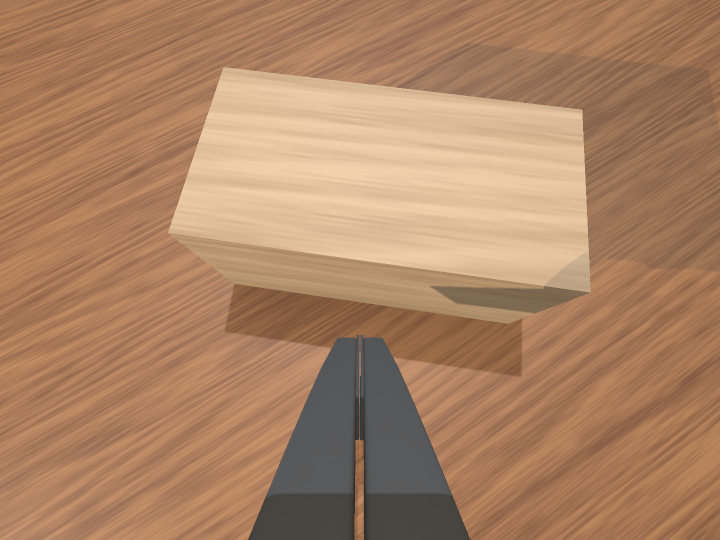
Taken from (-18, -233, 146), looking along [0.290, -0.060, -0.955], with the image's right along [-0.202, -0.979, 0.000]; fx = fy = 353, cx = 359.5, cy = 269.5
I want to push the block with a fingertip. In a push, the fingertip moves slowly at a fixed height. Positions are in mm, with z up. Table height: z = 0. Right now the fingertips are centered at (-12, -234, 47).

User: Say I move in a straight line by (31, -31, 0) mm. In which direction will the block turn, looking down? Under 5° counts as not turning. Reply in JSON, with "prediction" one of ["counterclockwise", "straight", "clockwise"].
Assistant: {"prediction": "counterclockwise"}

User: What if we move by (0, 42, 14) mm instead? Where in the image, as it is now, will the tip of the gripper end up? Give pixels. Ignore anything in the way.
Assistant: (180, 389)

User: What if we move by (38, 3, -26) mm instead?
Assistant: (330, 258)

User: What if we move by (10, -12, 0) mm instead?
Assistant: (394, 309)
